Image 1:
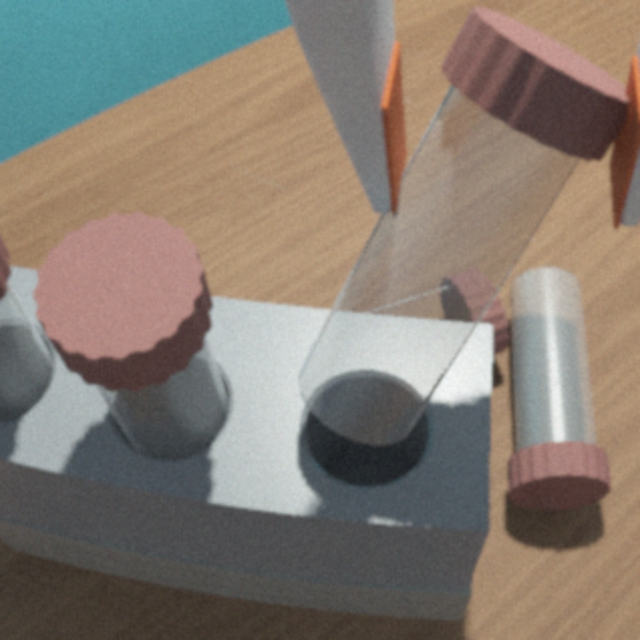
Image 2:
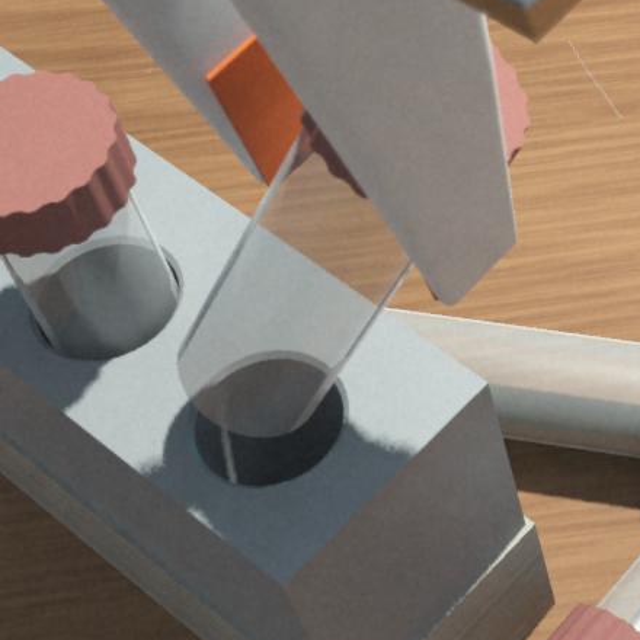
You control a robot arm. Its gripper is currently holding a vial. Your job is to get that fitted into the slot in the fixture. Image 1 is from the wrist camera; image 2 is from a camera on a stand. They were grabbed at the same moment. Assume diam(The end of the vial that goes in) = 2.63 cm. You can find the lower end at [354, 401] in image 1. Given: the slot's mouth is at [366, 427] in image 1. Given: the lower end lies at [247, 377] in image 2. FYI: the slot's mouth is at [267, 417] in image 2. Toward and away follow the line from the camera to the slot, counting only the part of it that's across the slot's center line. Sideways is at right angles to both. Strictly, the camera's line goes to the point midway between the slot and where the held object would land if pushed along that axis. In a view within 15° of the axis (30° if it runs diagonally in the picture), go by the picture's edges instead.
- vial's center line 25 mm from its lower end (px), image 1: [405, 313]
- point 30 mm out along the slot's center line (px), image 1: [363, 359]
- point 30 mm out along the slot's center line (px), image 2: [225, 324]
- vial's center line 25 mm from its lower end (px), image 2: [295, 300]
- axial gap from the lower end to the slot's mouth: 10.2 mm
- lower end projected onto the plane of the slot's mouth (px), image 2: [261, 407]
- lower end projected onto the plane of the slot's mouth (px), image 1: [355, 422]
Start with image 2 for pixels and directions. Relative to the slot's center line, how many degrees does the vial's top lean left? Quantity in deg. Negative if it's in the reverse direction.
-30
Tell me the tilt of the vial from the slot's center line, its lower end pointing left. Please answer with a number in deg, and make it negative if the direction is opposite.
+30
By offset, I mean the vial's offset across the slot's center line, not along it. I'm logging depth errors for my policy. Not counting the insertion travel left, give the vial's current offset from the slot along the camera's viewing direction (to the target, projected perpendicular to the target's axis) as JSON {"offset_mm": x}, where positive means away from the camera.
{"offset_mm": 2.7}
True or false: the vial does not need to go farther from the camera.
True
